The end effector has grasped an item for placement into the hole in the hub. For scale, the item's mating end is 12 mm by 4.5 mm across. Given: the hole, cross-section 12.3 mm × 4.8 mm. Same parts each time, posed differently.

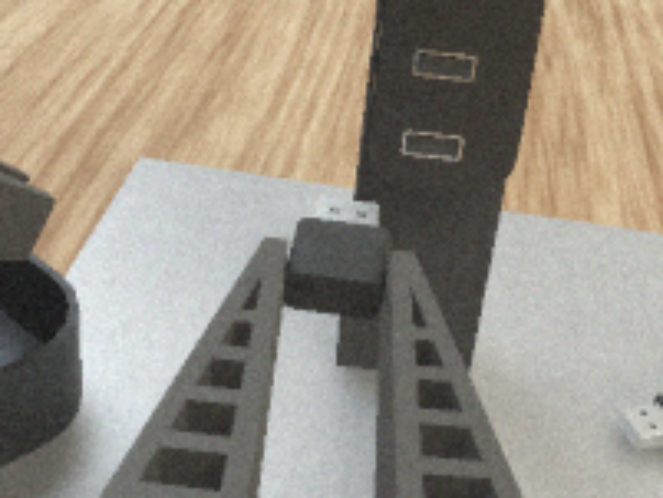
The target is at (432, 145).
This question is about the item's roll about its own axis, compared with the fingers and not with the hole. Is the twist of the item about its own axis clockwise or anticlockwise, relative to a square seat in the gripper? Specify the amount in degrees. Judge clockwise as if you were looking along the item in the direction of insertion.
0°
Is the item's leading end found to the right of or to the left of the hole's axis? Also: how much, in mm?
left, 17.7 mm
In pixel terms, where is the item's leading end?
(348, 209)
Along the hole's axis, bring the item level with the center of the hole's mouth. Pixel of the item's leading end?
(353, 136)

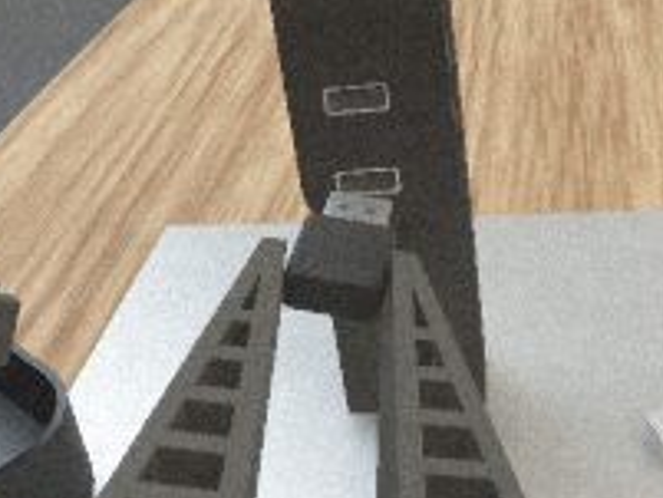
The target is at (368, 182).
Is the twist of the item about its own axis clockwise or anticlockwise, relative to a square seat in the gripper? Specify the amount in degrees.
0°
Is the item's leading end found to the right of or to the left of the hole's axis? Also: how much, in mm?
left, 0.9 mm
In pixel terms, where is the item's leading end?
(360, 204)
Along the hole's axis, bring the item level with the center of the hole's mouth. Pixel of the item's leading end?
(366, 161)
